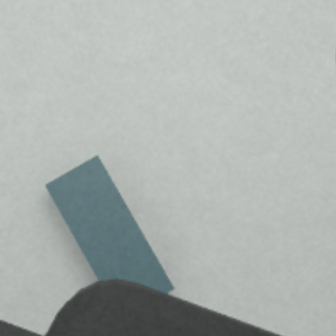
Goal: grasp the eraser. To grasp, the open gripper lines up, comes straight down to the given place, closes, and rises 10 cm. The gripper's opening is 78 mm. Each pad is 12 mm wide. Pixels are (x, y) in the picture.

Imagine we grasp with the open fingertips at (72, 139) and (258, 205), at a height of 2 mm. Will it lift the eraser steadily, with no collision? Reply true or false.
false
